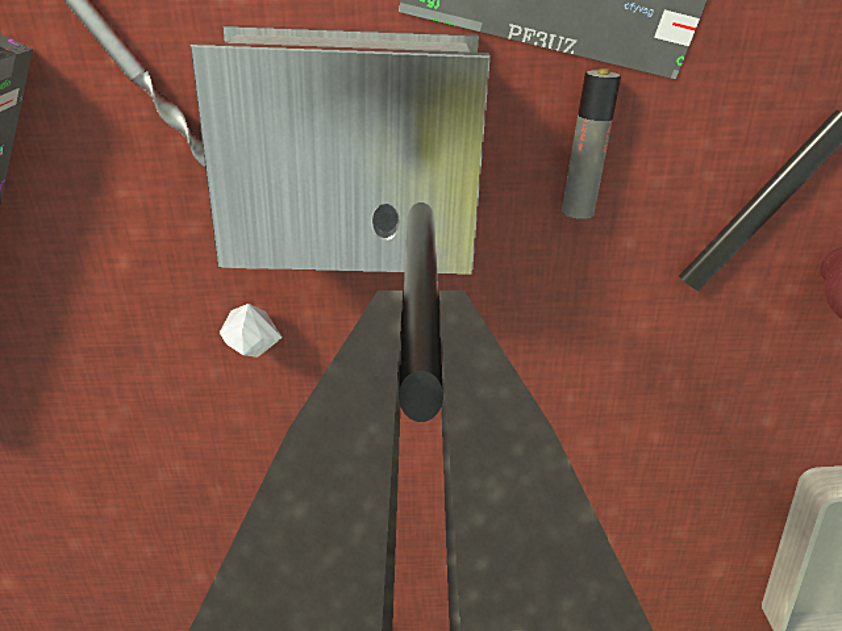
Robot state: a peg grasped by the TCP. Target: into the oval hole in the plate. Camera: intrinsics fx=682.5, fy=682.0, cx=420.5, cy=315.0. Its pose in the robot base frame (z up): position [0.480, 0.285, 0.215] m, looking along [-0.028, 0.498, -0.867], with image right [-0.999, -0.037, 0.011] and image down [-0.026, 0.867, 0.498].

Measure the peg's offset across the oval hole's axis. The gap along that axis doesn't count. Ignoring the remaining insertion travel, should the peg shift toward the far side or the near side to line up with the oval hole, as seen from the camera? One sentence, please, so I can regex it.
It should shift toward the far side.
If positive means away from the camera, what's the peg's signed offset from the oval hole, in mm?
-11.5 mm
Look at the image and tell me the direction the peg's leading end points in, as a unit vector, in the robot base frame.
[-0.01, 0.00, -1.00]
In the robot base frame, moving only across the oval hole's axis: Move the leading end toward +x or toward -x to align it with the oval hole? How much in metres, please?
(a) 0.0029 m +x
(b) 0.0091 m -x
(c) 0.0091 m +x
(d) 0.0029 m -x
c
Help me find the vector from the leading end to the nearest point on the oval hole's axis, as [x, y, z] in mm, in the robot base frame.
[9.1, 11.4, 0.0]
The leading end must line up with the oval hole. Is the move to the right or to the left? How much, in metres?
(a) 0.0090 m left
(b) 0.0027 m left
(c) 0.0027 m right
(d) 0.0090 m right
a
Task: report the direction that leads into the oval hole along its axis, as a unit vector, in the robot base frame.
[0.00, 0.00, -1.00]
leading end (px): (420, 221)
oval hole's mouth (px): (385, 222)
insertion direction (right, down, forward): [-0.01, -0.50, 0.87]
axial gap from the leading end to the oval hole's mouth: 0.0270 m
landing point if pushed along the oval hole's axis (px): (419, 183)
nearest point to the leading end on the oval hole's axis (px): (381, 264)
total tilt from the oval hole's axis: 1 degree
